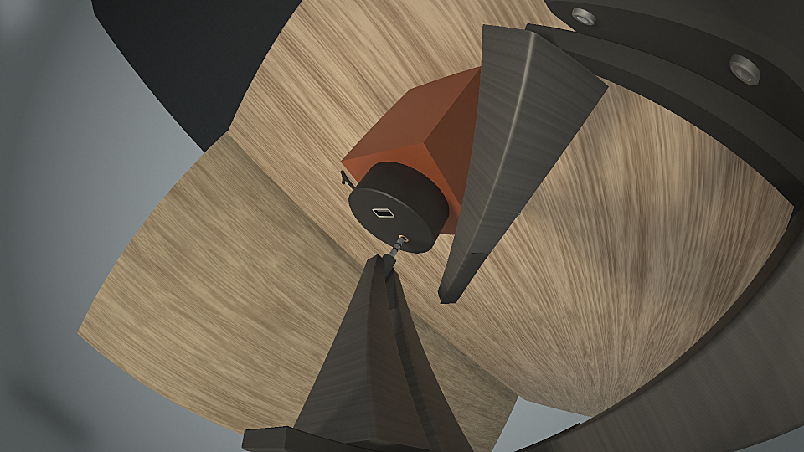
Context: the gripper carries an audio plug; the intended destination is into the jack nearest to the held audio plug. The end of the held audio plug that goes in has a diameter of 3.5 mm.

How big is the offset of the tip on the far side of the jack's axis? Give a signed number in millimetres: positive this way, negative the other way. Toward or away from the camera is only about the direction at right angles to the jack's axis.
-2
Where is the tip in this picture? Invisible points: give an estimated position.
[402, 238]
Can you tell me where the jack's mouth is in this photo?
[403, 238]
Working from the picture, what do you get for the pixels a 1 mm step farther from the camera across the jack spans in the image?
0.7
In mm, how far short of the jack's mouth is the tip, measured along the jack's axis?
2 mm
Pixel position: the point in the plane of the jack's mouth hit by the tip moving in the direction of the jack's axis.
[403, 236]
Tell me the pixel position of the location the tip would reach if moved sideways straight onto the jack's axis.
[402, 240]
